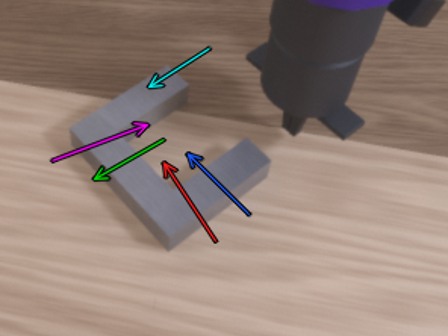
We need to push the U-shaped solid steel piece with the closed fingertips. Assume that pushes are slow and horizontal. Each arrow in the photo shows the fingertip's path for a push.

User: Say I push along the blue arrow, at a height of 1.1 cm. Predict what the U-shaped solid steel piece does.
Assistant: It slides, and turns counterclockwise by about 15° (seen from above).
